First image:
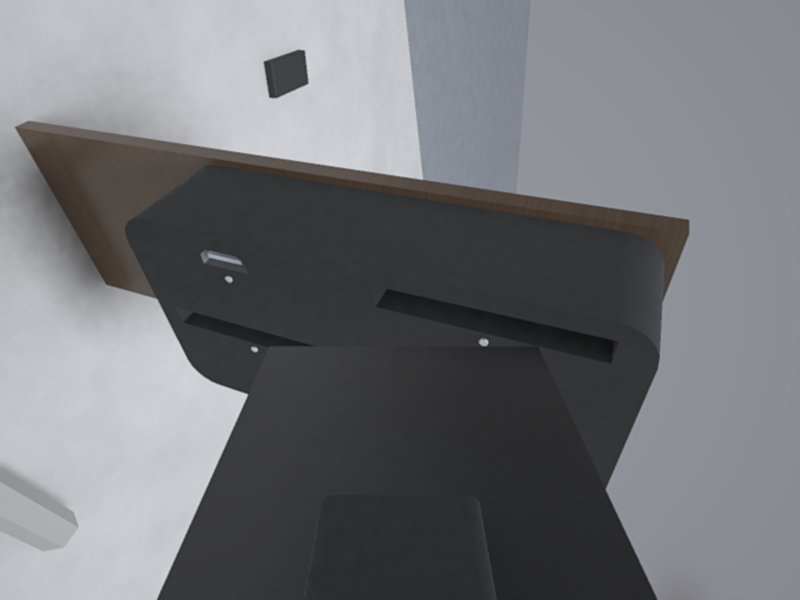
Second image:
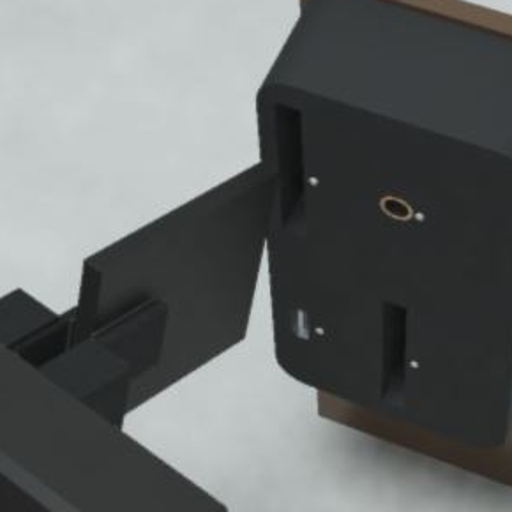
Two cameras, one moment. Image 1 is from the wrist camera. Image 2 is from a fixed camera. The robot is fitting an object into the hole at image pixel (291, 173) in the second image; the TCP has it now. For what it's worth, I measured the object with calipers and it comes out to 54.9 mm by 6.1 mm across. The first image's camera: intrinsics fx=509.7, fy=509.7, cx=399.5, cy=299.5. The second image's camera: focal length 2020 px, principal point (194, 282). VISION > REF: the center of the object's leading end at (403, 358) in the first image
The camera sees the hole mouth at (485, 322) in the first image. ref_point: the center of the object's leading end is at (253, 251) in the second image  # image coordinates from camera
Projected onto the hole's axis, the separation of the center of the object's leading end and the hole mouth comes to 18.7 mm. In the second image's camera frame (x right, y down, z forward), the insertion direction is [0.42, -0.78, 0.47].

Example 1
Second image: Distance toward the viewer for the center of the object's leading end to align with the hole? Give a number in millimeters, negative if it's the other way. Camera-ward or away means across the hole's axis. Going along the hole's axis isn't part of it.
12.7
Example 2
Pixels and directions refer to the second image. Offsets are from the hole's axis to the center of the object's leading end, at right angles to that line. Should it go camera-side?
Yes.
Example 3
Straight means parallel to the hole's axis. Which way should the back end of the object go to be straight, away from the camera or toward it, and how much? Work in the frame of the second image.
Away from the camera, 17 degrees.
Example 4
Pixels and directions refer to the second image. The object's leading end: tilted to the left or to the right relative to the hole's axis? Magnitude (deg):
right, 22 deg
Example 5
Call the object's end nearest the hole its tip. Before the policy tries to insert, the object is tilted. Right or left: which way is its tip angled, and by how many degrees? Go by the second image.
Right, 22 degrees
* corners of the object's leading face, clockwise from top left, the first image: (269, 346), (538, 346), (534, 370), (272, 370)
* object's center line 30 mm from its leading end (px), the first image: (405, 463)
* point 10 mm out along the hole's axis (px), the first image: (473, 353)
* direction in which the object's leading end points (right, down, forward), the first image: [0.00, -0.43, 0.90]
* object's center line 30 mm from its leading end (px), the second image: (177, 297)
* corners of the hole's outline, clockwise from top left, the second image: (274, 102), (300, 110), (306, 238), (282, 230)
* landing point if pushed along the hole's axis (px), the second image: (282, 197)
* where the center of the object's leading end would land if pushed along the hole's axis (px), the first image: (433, 301)
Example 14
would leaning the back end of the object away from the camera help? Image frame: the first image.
yes
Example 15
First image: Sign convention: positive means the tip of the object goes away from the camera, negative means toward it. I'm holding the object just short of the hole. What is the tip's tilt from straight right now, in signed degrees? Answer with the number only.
23
